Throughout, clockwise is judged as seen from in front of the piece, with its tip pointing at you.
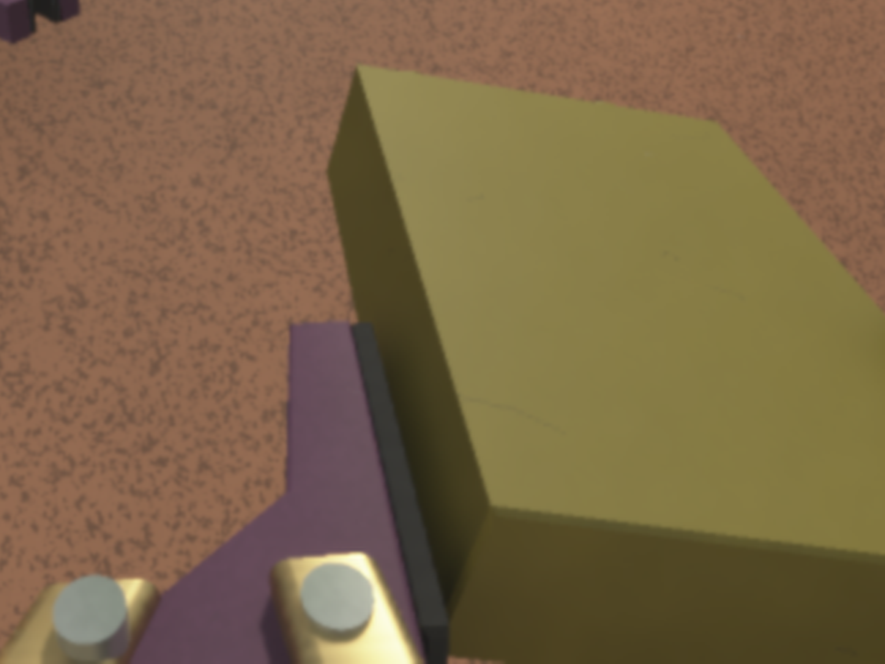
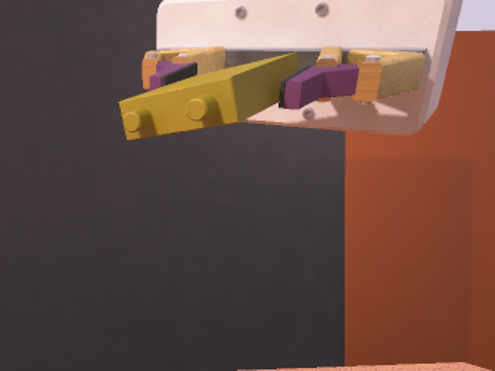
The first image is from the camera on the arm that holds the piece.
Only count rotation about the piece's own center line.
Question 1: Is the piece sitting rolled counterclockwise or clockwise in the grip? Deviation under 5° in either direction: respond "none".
Counterclockwise
